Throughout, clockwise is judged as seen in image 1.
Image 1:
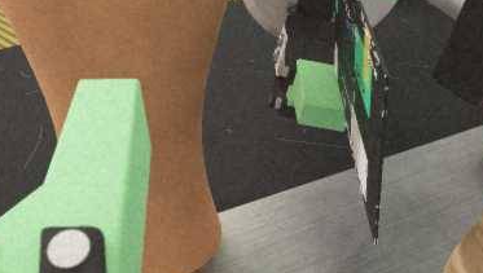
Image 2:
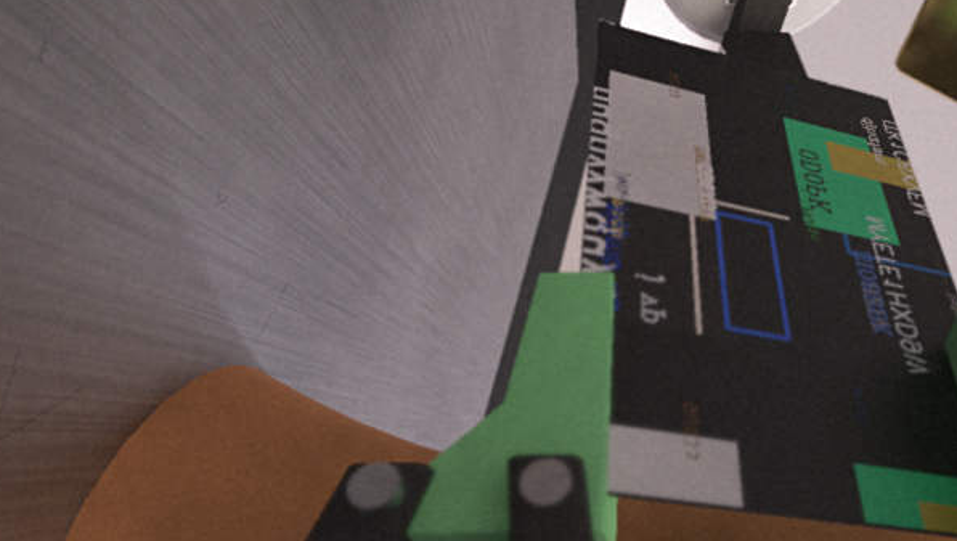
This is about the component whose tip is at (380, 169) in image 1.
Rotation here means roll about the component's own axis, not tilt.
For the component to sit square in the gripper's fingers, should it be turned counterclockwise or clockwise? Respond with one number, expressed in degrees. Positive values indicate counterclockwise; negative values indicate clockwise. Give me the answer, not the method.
-17.0
